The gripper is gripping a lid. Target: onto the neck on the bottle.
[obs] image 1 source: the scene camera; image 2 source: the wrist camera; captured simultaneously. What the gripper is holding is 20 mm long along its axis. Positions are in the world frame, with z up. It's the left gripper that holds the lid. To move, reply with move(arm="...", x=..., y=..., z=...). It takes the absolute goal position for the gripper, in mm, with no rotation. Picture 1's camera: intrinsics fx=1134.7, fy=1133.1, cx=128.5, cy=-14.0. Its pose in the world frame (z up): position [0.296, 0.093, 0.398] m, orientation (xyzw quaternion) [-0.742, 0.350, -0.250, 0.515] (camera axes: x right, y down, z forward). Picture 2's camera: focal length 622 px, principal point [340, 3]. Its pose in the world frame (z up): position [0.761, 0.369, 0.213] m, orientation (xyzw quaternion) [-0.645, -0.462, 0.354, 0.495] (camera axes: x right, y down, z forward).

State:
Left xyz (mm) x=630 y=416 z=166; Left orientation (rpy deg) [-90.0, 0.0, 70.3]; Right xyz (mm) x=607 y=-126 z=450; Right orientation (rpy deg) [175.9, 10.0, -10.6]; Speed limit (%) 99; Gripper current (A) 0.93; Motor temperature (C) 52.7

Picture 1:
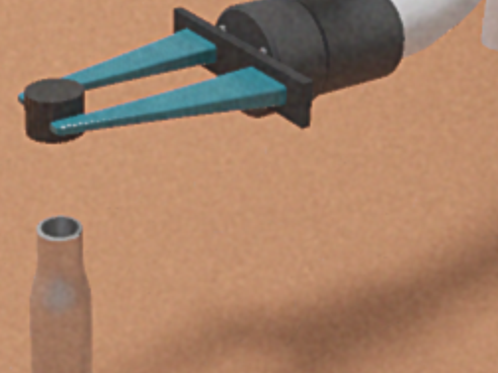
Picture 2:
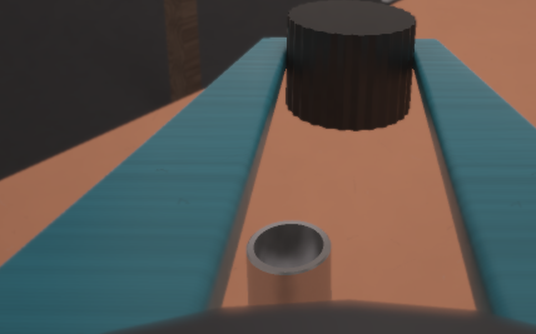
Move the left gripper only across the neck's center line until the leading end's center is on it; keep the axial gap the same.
move(arm="left", x=619, y=404, z=166)
